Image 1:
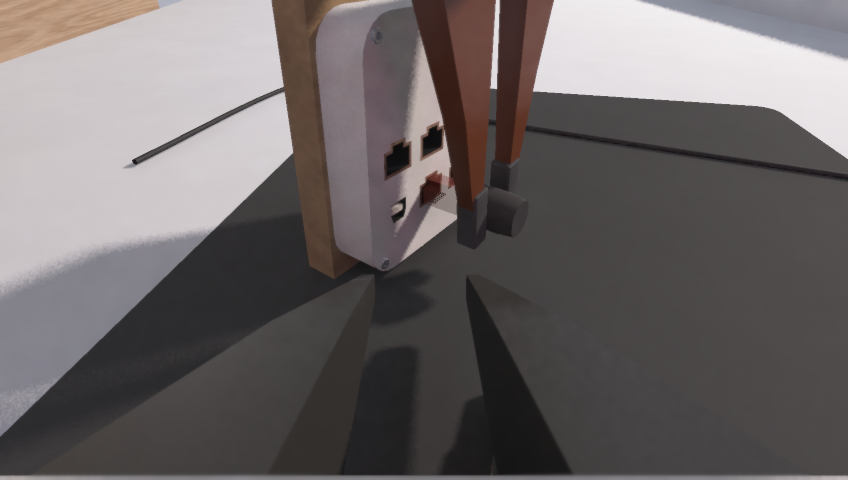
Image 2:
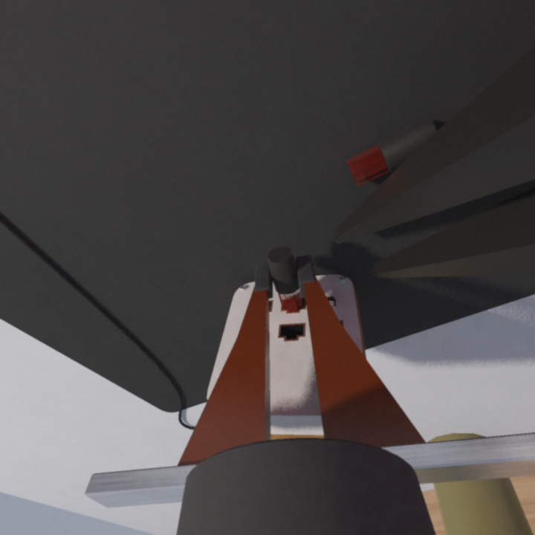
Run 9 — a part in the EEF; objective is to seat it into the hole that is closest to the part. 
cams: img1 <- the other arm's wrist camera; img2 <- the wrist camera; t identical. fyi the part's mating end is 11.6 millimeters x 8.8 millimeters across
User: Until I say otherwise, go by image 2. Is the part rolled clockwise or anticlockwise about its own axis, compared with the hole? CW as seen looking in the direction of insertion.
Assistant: Anticlockwise
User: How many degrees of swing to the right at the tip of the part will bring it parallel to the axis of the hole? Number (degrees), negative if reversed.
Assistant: 0
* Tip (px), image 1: [431, 188]
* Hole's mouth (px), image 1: [430, 189]
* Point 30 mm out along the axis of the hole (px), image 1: [501, 214]
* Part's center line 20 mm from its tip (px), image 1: [478, 204]
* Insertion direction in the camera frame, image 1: [-0.81, -0.33, 0.49]
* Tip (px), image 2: [292, 304]
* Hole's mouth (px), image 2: [293, 304]
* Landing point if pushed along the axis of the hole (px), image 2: [292, 304]
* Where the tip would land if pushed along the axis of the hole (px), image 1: [431, 188]
